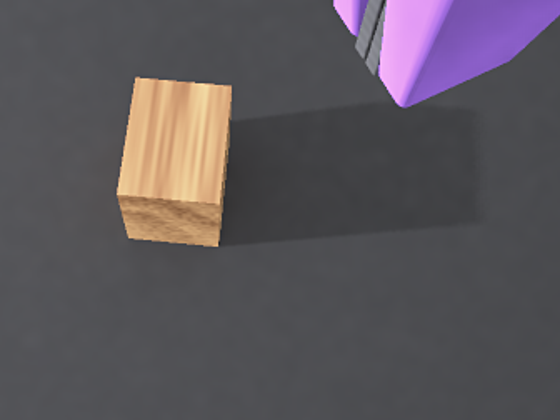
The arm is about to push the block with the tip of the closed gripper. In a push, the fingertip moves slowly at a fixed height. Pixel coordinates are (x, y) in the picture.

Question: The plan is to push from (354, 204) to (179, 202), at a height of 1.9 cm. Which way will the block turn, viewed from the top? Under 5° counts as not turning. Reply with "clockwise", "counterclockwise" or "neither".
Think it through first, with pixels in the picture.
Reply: In the picture, it goes mostly left.
The center of mass is at (178, 164).
The push's line passes below the center of mass.
Pushing left, below the center of mass, turns it clockwise.
Answer: clockwise
